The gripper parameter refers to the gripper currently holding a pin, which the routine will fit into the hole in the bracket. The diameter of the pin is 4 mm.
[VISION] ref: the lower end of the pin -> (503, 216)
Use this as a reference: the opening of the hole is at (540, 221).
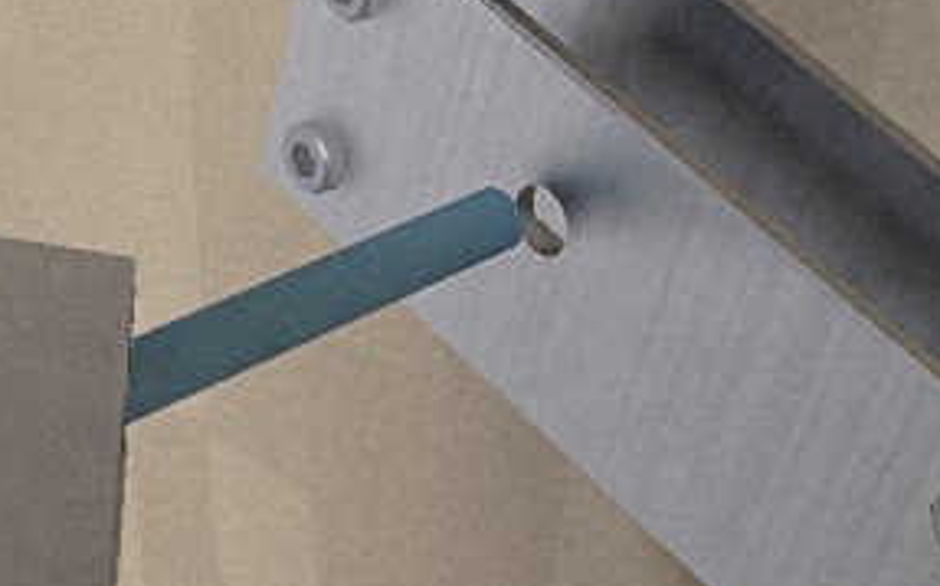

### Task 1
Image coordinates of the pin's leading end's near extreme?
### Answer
(519, 209)
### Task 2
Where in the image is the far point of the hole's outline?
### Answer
(518, 229)
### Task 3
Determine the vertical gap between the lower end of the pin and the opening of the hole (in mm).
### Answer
1.7 mm
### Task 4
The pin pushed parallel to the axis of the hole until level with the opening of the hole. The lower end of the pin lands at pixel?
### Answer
(524, 208)
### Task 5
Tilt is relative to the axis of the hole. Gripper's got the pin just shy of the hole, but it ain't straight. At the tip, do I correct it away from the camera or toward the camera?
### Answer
Toward
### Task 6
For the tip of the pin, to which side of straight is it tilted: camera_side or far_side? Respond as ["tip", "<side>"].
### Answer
["tip", "far_side"]
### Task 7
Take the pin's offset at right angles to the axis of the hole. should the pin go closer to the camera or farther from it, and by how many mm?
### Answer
closer to the camera, 1.1 mm
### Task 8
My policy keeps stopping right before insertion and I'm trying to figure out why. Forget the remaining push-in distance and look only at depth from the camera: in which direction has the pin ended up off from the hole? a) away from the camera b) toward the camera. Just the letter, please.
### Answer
a
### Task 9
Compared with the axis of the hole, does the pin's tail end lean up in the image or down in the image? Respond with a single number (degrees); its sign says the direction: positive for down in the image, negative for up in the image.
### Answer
+3
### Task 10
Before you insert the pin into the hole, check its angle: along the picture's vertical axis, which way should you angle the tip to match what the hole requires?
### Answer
Down
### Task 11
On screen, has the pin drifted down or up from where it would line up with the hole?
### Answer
Up
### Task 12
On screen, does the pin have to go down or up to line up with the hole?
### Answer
Down
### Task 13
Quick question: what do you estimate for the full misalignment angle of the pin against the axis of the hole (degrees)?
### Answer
5 deg
